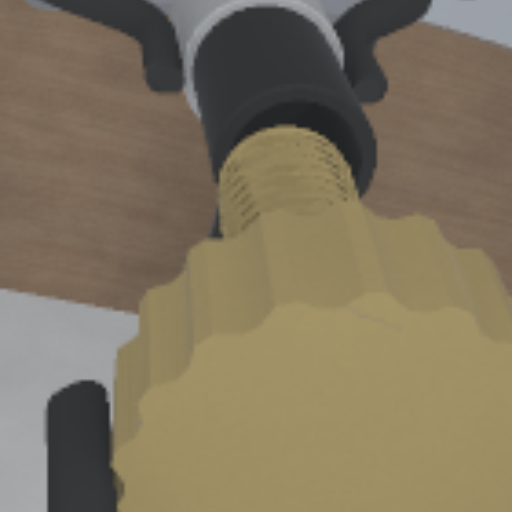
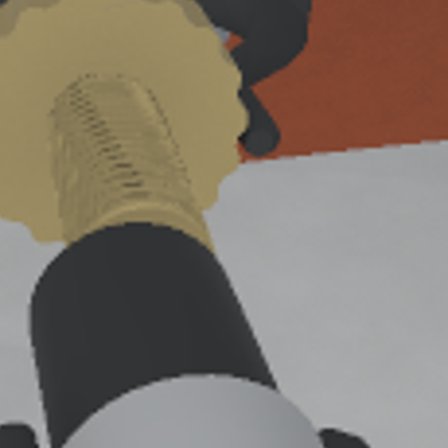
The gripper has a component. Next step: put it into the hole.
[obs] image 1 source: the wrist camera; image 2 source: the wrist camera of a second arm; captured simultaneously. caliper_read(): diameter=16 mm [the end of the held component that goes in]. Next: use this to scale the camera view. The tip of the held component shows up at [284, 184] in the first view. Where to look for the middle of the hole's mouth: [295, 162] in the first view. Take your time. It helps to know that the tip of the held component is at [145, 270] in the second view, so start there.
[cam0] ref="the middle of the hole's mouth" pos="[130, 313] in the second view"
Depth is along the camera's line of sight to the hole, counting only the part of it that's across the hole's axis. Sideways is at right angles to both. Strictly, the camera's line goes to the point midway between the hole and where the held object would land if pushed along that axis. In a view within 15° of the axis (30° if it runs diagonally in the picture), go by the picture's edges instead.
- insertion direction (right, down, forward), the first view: [0.02, -0.64, 0.77]
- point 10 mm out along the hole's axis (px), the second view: [115, 265]
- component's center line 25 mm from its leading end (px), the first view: [308, 300]
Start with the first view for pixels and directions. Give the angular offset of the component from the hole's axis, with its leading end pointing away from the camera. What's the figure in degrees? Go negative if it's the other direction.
1
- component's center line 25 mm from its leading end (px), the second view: [118, 172]
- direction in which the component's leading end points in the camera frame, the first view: [0.06, -0.63, 0.77]
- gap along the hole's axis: 7.6 mm
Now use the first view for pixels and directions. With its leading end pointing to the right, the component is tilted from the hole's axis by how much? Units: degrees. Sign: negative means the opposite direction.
2
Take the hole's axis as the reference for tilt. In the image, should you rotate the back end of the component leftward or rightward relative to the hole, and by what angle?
Rightward, 2°
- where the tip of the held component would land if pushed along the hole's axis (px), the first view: [274, 155]
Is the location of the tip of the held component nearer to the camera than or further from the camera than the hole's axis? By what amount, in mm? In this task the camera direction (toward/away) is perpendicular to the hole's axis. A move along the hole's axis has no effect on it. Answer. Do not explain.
1.8 mm nearer
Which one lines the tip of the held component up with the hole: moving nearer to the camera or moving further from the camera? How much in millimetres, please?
1.8 mm further
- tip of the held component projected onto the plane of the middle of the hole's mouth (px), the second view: [158, 307]
